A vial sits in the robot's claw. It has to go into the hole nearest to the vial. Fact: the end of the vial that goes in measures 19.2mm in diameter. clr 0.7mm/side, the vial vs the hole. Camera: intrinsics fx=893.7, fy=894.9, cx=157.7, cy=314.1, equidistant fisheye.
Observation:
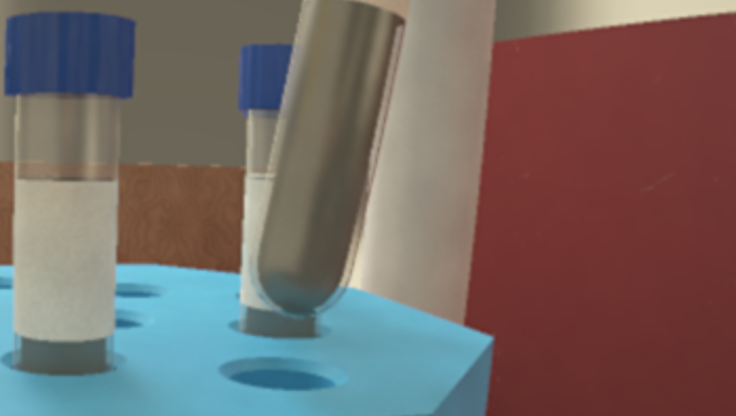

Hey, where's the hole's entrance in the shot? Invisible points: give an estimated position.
(283, 372)
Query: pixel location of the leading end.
(289, 315)
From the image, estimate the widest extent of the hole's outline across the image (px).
109 px
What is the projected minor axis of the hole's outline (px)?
27 px
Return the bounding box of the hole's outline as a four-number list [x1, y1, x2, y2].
[229, 359, 337, 387]
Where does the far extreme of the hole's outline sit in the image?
(284, 359)
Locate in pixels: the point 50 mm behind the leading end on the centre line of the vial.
(347, 49)
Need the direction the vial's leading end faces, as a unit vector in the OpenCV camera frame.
[-0.20, 0.96, 0.17]
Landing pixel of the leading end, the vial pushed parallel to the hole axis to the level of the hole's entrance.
(285, 373)
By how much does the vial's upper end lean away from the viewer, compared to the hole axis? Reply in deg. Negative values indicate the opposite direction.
+2.3
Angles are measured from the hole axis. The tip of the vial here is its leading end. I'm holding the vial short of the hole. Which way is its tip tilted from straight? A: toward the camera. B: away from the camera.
A
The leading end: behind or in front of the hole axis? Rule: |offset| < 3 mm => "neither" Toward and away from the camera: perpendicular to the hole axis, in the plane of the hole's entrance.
neither
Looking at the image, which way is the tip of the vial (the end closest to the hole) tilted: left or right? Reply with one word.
left
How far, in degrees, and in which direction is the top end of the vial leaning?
9.7° to the right
